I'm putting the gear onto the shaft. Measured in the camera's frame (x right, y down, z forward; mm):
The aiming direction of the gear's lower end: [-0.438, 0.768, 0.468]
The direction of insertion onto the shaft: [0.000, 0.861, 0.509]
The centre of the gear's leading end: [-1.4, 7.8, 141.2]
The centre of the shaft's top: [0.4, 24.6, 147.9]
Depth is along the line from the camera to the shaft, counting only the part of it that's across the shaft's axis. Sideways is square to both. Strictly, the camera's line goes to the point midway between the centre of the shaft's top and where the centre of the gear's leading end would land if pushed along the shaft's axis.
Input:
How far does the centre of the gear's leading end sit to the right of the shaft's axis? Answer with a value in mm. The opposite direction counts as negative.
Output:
-1.8
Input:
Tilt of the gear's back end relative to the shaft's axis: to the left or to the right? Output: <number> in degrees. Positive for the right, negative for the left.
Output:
+26
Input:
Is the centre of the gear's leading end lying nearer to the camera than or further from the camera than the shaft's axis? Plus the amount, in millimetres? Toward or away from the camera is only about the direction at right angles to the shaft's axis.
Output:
further, 2.8 mm
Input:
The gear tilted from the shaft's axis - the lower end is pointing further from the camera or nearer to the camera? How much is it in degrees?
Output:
further, 1°
